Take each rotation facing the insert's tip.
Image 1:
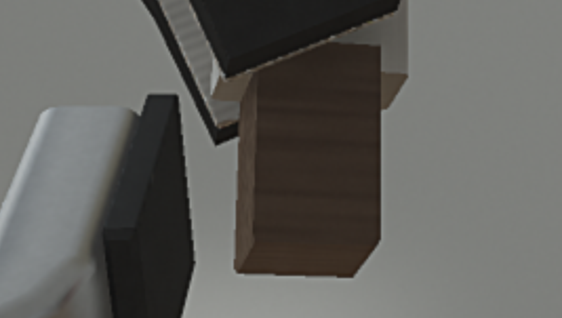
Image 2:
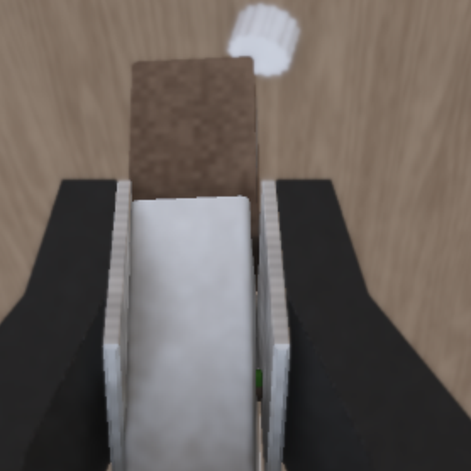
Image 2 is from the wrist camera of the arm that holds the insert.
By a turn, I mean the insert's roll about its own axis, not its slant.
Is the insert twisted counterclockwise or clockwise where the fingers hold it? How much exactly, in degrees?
clockwise, 4.8°
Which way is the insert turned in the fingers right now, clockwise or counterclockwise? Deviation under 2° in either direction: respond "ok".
clockwise
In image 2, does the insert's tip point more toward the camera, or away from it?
away
